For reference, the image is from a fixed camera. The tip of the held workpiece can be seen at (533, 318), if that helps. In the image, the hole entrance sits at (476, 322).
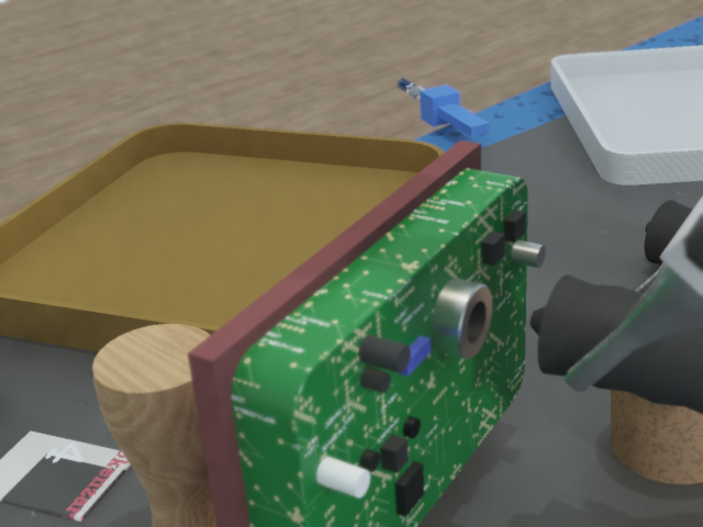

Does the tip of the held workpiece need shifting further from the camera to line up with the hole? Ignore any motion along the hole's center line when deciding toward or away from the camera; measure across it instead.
No

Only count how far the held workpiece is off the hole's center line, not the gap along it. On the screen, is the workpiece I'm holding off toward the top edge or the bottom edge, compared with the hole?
top

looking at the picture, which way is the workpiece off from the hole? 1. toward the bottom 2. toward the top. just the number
2
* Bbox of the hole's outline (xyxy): [467, 300, 486, 343]
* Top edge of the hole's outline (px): (482, 300)
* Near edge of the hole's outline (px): (468, 320)

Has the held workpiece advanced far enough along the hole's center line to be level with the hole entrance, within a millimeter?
No
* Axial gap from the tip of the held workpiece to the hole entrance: 6.9 mm
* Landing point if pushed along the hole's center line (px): (504, 311)
